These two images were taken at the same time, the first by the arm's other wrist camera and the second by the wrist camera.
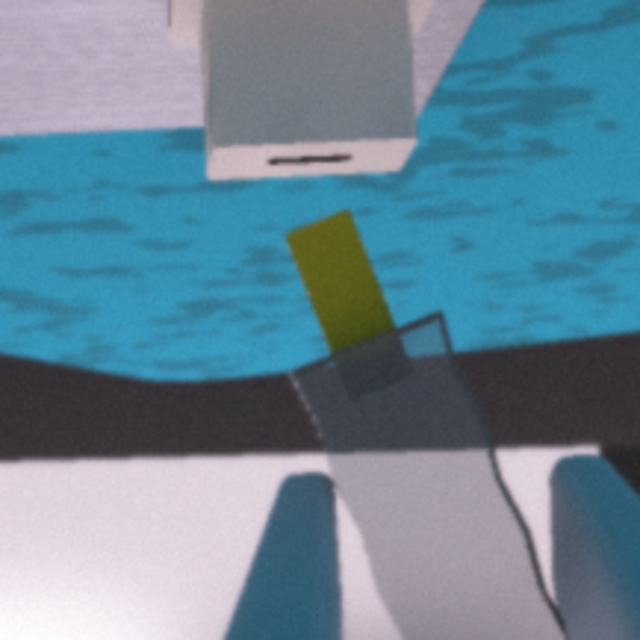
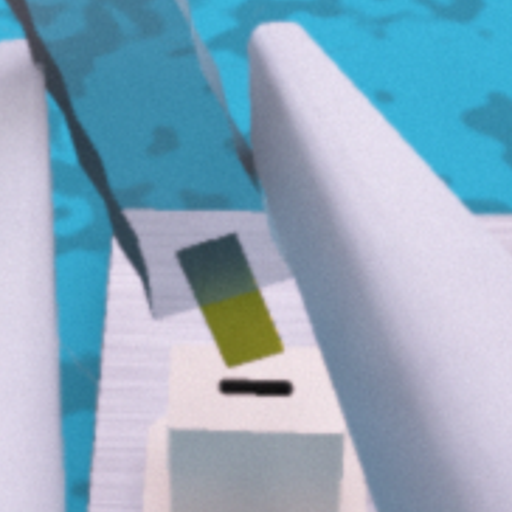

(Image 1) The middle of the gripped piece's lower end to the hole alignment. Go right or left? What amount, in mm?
left, 0.2 mm
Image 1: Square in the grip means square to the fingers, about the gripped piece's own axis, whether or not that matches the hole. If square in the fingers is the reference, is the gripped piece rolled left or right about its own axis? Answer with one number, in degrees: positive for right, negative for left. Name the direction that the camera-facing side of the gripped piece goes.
0
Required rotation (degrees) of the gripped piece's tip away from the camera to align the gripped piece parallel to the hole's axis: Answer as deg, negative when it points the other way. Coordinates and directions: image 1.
1
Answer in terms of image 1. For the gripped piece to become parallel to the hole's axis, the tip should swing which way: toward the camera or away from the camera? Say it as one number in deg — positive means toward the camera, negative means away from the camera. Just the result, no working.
-1
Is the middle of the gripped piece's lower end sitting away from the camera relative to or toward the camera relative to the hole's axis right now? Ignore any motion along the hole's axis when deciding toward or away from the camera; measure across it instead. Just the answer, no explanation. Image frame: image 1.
toward
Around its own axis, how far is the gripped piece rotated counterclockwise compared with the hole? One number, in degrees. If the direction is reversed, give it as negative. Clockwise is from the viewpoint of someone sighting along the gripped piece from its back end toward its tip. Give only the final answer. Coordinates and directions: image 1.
7
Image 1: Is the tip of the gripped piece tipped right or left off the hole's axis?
left
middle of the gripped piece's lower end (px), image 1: (316, 222)
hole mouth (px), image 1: (309, 159)
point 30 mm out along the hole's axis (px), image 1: (336, 617)
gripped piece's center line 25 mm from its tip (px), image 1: (459, 581)
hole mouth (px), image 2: (255, 387)
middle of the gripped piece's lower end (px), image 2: (255, 357)
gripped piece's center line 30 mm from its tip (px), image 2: (116, 40)
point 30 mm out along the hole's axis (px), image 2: (261, 61)
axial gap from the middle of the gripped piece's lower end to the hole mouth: 4.4 mm
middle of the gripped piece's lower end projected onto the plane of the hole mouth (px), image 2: (254, 400)
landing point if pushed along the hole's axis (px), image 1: (312, 154)
